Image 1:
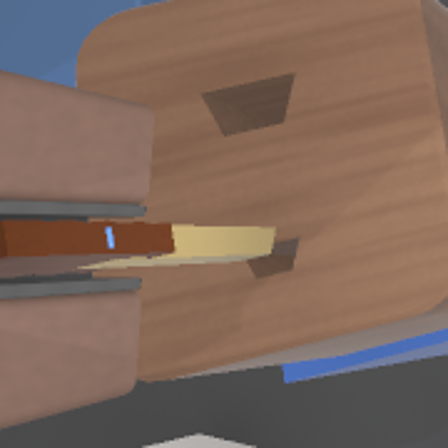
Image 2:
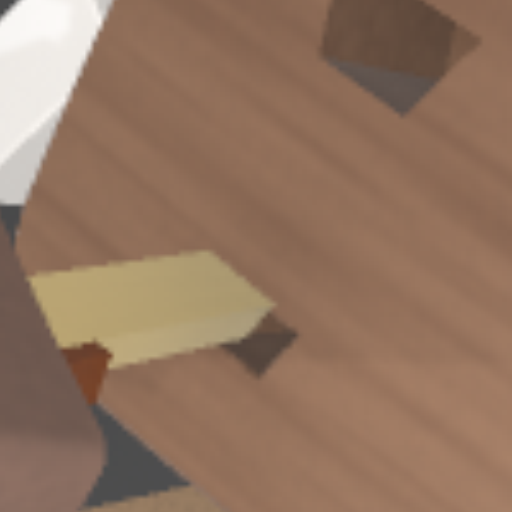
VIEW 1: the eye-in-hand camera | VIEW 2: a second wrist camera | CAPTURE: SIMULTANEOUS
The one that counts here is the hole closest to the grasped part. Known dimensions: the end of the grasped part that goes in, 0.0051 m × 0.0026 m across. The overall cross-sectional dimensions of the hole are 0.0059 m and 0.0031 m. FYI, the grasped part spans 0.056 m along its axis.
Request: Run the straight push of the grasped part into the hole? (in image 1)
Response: Not yet. Swing the grasped part's back end 4.7° up in the image, pivoting on its tip. Move the grasped part 1.2 mm down in the image and 1.2 mm towards the camera. Then guide it straight in.
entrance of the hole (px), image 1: (270, 259)
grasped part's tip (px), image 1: (253, 245)
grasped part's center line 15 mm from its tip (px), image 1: (114, 247)
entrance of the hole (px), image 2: (244, 330)
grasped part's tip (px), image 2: (234, 298)
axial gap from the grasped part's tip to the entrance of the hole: 1.2 mm
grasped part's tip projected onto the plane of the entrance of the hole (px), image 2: (247, 298)
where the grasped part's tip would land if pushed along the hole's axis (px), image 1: (262, 246)
